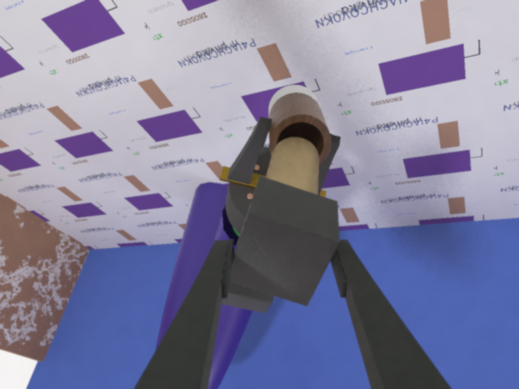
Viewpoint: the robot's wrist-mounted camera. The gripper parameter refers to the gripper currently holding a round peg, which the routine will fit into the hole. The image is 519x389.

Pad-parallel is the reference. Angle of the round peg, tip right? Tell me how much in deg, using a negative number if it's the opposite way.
7
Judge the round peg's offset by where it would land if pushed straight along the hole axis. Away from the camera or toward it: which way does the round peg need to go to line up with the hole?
toward
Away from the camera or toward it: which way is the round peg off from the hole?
away
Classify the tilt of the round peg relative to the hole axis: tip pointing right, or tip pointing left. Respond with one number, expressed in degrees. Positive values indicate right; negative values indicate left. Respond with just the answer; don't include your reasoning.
7
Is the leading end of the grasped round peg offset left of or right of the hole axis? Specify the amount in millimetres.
4.0 mm left
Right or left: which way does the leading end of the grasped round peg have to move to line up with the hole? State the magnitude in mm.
4.0 mm right
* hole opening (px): (300, 144)
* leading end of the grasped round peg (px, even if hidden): (295, 157)
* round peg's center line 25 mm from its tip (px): (292, 177)
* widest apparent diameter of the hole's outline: 47 px
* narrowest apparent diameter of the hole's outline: 43 px
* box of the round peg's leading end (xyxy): [275, 139, 315, 175]
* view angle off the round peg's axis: 25 degrees
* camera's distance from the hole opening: 24.0 cm
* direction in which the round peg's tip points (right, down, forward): [0.13, -0.49, 0.86]
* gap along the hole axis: 7.3 mm
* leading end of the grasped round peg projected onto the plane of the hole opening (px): (294, 152)
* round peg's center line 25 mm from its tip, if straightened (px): (298, 177)
